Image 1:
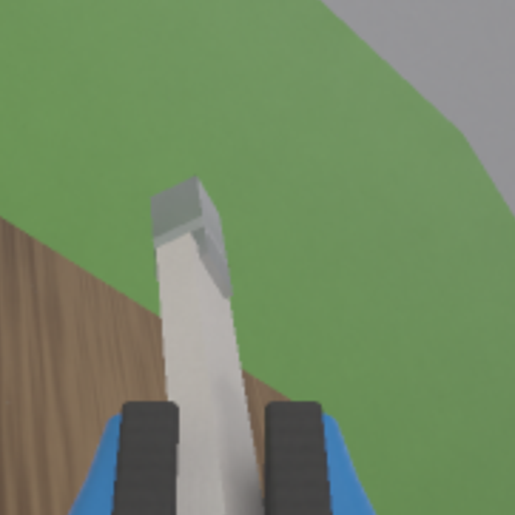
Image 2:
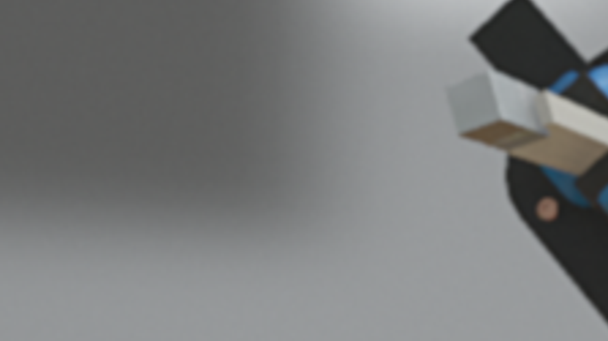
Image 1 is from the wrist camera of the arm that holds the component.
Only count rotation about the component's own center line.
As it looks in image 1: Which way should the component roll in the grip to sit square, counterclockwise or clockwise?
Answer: Clockwise
